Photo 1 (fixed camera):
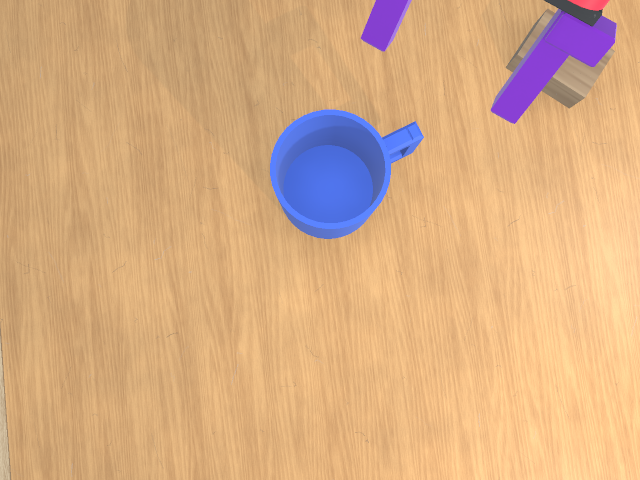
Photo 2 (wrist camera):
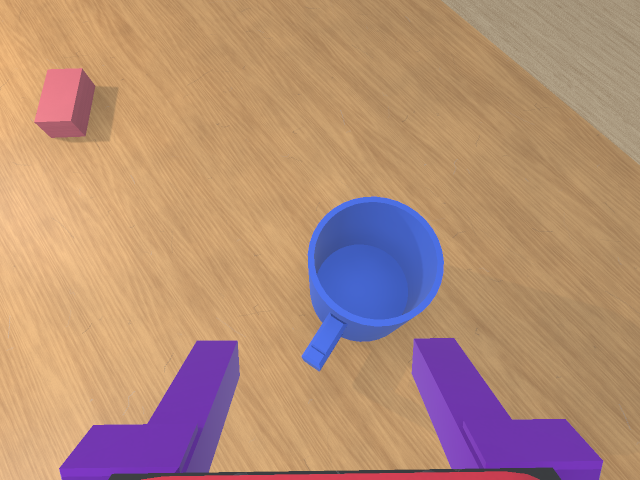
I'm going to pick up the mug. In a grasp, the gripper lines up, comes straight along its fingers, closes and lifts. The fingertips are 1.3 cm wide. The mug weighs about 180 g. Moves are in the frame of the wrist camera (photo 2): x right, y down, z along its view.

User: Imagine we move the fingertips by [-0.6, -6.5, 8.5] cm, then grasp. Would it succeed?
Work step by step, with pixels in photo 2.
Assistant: Open fingertips: [259, 195] and [364, 195]
Their height above the table: 8.1 cm
Way in: clear.
Between the pads: nothing. They close 0.2 cm short of it.
Answer: No.

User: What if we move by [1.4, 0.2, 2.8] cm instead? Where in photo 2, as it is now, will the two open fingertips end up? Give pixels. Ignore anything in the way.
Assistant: [287, 338] and [428, 337]

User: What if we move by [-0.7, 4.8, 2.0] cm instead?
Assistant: [232, 461] and [382, 459]
